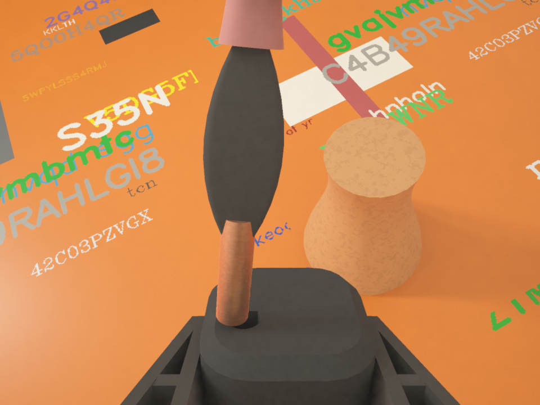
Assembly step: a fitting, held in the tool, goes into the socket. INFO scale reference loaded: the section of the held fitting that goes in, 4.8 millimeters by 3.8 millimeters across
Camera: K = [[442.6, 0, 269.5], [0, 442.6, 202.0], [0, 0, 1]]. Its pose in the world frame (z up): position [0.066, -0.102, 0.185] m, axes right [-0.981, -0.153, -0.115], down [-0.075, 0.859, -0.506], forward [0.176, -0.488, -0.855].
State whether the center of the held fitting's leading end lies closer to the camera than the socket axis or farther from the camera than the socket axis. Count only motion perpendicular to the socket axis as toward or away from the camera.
Closer

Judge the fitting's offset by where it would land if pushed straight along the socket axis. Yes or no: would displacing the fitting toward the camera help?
No

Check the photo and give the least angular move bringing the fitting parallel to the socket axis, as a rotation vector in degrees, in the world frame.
[-1, 4, 3]

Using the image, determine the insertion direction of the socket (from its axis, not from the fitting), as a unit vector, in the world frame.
[0.00, 0.60, -0.80]

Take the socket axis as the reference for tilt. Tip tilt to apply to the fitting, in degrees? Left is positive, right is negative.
-5.2°

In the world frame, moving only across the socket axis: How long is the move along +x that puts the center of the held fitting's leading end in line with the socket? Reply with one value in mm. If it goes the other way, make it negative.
-1.4

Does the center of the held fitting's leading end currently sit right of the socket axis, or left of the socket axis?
Left
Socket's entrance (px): (243, 317)
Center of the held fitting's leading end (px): (232, 316)
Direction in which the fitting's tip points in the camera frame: [-0.09, 0.92, 0.39]
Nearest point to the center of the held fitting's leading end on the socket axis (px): (243, 311)
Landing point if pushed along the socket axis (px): (232, 322)
